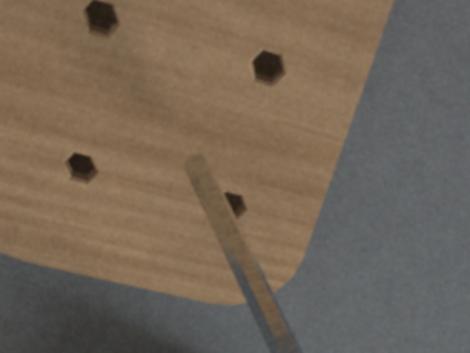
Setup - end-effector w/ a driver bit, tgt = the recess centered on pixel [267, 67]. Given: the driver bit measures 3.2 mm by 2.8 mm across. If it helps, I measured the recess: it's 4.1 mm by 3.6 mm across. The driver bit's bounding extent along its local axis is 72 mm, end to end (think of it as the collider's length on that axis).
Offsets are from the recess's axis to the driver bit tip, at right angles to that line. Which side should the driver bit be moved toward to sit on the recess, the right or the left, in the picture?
right
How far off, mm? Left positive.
8.4 mm
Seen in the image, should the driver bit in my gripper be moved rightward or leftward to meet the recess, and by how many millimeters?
Rightward, 8.4 mm
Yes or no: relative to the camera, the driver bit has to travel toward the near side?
Yes
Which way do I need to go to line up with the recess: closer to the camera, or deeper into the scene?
Closer to the camera.
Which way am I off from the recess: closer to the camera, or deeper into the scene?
Deeper into the scene.
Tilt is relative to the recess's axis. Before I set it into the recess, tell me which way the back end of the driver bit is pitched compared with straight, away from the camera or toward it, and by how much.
Away from the camera by 4.0°
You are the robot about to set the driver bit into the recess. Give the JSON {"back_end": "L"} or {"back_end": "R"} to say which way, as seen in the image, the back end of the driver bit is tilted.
{"back_end": "R"}
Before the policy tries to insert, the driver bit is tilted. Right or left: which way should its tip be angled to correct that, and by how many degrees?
Right, 18.7 degrees
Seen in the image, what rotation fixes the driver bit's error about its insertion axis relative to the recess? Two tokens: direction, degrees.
clockwise 20.4
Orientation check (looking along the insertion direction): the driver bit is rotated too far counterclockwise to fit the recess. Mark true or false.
True
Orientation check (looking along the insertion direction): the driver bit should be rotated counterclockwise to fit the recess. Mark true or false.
False
